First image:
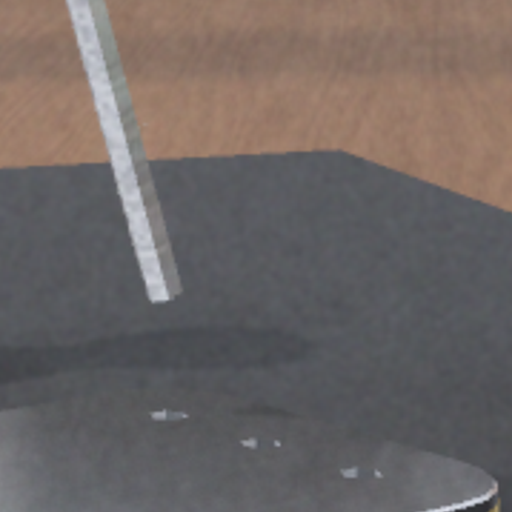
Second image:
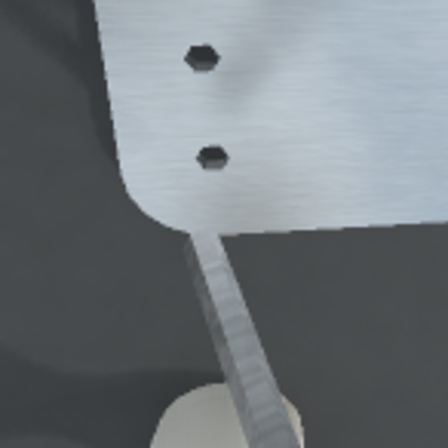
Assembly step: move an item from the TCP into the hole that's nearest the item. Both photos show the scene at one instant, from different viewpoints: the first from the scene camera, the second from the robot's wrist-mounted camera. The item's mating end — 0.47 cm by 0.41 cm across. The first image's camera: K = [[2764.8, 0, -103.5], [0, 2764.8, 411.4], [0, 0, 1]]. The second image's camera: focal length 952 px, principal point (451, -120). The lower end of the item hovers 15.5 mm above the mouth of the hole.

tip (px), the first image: (165, 294)
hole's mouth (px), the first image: (168, 415)
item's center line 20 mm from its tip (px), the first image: (126, 151)
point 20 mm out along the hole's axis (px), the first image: (170, 258)
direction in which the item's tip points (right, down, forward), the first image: [0.28, 0.84, 0.46]
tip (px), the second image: (200, 241)
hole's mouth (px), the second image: (212, 158)
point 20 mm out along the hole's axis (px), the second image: (192, 266)
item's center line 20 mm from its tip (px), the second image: (242, 357)
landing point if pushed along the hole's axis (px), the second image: (215, 160)
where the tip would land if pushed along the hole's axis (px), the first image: (164, 415)
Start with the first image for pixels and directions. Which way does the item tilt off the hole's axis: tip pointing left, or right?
right
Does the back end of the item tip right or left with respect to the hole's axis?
left
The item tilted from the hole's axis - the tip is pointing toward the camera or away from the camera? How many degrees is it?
16 degrees away
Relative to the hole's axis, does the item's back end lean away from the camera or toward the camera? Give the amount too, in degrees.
16 degrees toward
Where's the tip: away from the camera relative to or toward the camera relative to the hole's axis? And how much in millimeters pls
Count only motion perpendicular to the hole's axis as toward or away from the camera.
0.2 mm away
